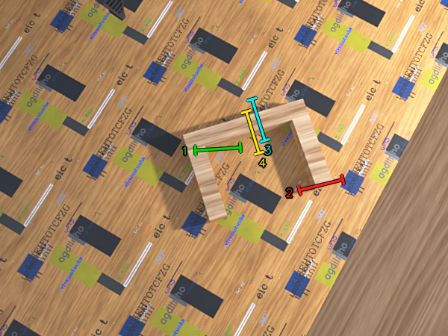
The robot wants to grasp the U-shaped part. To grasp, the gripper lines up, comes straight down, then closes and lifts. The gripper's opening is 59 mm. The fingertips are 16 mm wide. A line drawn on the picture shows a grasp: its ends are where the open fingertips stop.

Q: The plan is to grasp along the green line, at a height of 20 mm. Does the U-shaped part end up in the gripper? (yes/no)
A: no
